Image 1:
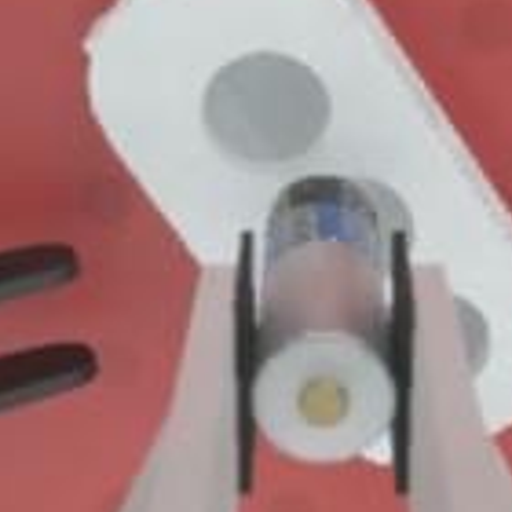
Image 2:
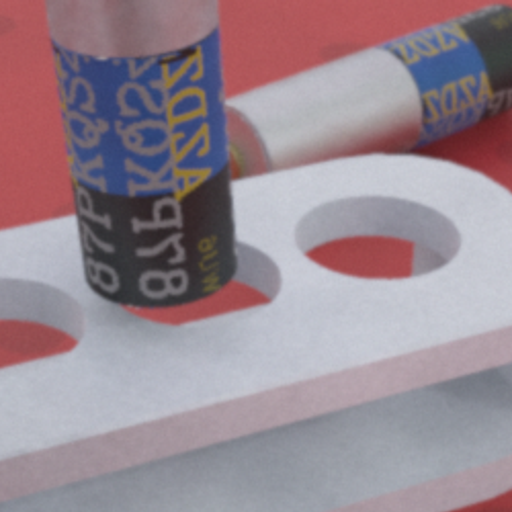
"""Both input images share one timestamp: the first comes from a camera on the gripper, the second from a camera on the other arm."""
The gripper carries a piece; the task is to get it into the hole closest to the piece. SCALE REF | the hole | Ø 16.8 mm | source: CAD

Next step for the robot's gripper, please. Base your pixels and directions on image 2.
Tilt the piece's back end 4° to the right, pivoting on its tip. Move the piece 0.003 m to the right and 0.003 m away from the viewer. Then slide it straight in.
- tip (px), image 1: [322, 226]
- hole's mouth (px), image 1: [350, 234]
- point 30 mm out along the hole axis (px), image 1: [357, 342]
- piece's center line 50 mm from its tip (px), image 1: [323, 400]
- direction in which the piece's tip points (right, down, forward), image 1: [-0.01, -0.24, 0.97]
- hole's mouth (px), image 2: [194, 278]
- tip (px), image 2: [161, 270]
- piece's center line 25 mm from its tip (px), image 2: [133, 12]
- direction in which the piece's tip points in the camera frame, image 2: [0.04, 0.78, 0.63]
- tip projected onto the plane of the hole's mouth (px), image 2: [162, 297]
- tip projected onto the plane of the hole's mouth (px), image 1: [322, 217]
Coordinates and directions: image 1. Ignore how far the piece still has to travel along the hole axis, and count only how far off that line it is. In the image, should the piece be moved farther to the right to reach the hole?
Yes
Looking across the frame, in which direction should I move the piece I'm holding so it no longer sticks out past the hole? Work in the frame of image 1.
To the right.
